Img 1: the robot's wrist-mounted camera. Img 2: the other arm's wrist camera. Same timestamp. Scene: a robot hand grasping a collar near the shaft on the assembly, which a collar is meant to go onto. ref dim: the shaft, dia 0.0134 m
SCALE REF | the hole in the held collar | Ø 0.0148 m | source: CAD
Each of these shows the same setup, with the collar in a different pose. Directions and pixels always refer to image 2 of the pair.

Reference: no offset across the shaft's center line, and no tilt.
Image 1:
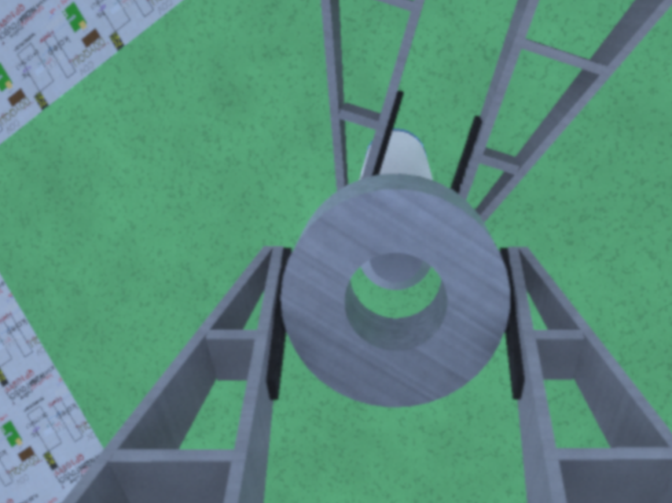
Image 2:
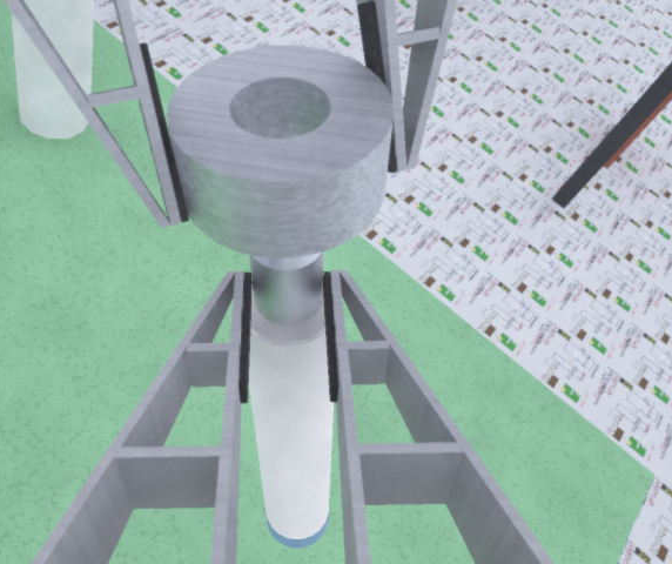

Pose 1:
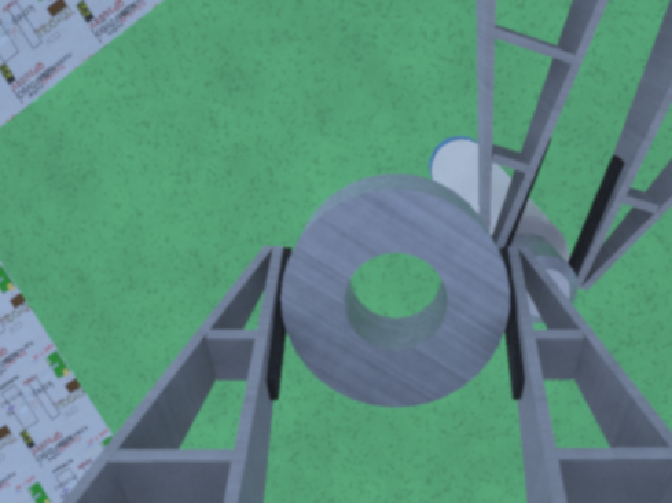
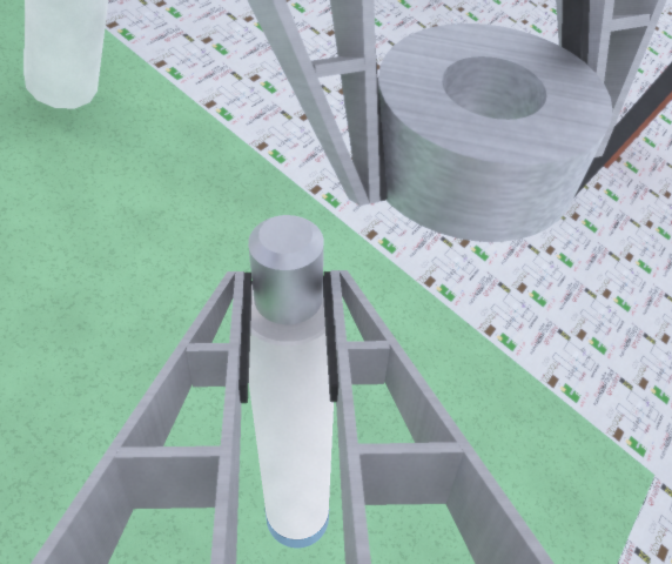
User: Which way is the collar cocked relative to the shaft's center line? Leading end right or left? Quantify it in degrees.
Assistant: left, 4°
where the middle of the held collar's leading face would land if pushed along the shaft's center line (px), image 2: [454, 230]
